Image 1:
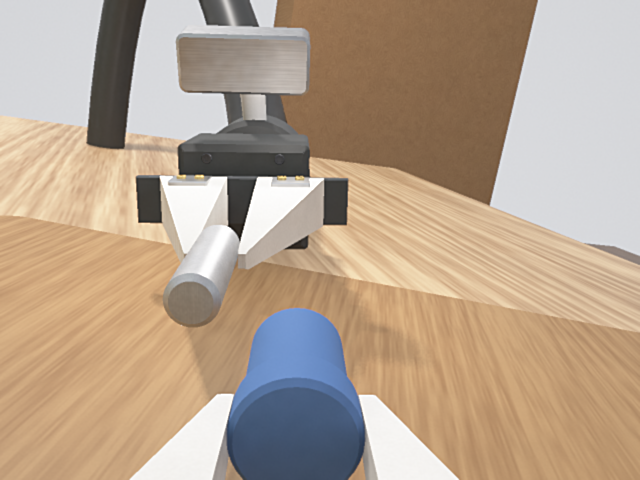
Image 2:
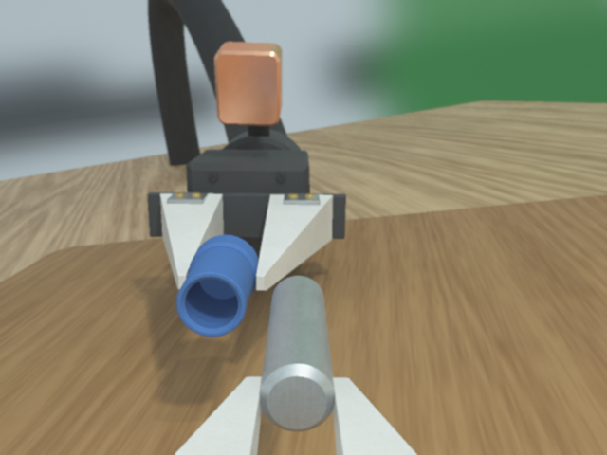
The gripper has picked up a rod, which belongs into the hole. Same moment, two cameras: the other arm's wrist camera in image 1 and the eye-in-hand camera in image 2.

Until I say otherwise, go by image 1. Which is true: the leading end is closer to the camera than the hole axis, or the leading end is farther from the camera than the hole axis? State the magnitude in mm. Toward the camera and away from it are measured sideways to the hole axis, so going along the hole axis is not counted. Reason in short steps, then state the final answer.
Image 1: leading end at [190, 302], hole at [297, 350]
Image 2: leading end at [298, 298], hole at [211, 305]
Let g be the gap along the axis, d the offset away from image 1's camera, and s the offset to the right in image 1
s ≈ -27.0 mm
In image 1 it looks 11.2 mm out along the axis: 0.41 g - 0.89 d - 0.21 s = 11.2
In image 2 it looks -10.1 mm out along the axis: 0.4 g + 0.75 d + 0.52 s = -10.1
Solving: g = 11.5 mm, d = -0.9 mm
Answer: 0.9 mm closer
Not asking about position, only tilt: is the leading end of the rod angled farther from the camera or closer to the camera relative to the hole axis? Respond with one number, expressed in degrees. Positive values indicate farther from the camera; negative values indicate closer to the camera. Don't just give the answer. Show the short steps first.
Leading end at [190, 302]
50 mm back along its center line: [217, 248]
If it were straight, that would be at [217, 249]
The difference has a component of 1.0 px closer to the camera
At about 2.97 px/mm, that's 1.0 / 2.97 = 0.3 mm
Its back end leans asin(0.3 / 50) = 0° that way
Answer: 0
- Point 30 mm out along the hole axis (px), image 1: [297, 304]
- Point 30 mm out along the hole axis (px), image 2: [193, 350]
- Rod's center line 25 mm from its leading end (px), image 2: [297, 336]
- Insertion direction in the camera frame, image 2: [0.00, -0.26, 0.97]
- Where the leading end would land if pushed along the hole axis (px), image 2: [298, 284]
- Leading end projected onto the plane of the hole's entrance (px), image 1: [181, 320]
